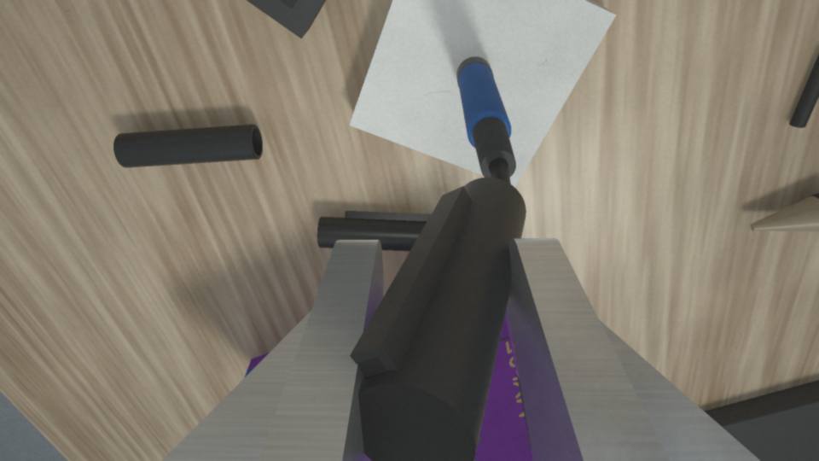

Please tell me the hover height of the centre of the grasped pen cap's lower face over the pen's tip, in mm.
8 mm
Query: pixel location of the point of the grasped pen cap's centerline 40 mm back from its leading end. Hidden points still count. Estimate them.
x=416, y=413
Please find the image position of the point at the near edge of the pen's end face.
x=504, y=189
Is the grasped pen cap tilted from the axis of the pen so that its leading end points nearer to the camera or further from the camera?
further
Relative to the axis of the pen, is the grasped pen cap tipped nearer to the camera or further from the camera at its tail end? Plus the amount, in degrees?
nearer, 10 degrees
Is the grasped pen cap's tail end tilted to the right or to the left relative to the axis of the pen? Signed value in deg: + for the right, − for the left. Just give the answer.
-13
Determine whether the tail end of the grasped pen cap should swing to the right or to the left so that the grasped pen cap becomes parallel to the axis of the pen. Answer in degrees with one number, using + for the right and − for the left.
13
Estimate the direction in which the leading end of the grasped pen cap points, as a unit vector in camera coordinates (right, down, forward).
[0.29, -0.46, 0.84]
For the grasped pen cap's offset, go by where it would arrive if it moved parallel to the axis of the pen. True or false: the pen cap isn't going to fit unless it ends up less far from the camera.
False
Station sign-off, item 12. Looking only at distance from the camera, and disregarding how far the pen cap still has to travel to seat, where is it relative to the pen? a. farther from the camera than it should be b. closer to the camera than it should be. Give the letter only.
b
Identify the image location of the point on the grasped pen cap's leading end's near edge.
x=483, y=176
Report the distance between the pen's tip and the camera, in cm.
8.5 cm
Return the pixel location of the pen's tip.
x=505, y=194
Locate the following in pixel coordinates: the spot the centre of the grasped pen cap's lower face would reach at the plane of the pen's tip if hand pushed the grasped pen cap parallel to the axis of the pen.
x=484, y=183
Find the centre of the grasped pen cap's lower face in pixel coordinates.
x=489, y=209
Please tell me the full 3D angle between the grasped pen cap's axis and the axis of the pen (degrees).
16 degrees
